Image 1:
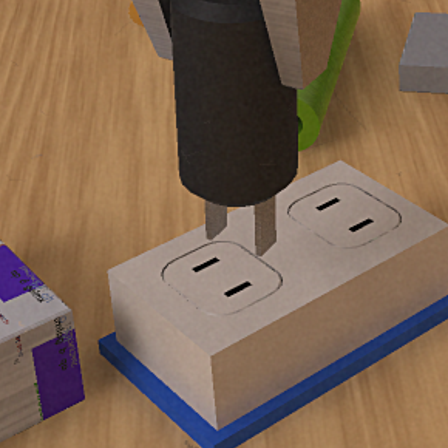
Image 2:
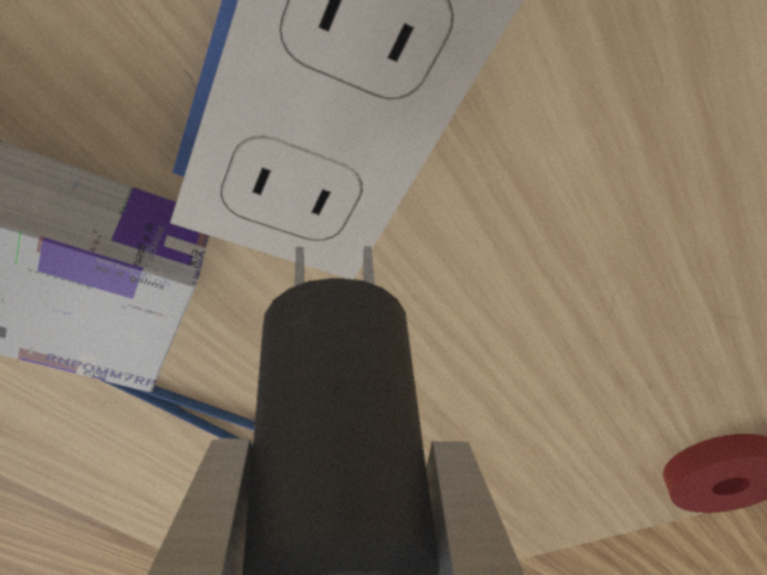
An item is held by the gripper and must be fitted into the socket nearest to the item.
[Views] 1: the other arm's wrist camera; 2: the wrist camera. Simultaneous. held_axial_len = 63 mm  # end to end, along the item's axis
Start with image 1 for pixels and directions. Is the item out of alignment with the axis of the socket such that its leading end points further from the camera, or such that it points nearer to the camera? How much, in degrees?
Further, 1 deg

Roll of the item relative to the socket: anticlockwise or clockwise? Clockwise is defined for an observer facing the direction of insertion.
Anticlockwise

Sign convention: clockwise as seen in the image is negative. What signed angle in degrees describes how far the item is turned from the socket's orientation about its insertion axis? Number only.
22

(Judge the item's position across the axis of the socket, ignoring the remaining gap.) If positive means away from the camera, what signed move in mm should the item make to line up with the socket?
+8.5 mm

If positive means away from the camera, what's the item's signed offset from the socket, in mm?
-8.5 mm

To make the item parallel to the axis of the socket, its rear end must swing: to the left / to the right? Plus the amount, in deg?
Left, 2 deg

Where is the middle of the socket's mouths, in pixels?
[221, 276]

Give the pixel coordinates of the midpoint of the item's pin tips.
[241, 241]

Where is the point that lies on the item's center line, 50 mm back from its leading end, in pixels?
[235, 40]

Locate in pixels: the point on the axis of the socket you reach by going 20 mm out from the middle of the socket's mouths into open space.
[215, 203]

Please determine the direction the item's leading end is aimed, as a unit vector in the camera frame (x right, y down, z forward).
[-0.03, 0.90, 0.44]

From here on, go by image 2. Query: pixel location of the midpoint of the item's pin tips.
[333, 257]

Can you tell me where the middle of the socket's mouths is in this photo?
[291, 192]

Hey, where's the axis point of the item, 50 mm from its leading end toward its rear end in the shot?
[339, 503]

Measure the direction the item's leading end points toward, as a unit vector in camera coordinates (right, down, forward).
[-0.07, -0.70, 0.71]

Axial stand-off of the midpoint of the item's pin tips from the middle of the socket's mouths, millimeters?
15.0 mm

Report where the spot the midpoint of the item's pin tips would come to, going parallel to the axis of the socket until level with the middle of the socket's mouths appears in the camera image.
[335, 209]

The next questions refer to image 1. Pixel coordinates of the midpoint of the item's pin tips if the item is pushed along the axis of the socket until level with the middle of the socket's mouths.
[245, 296]
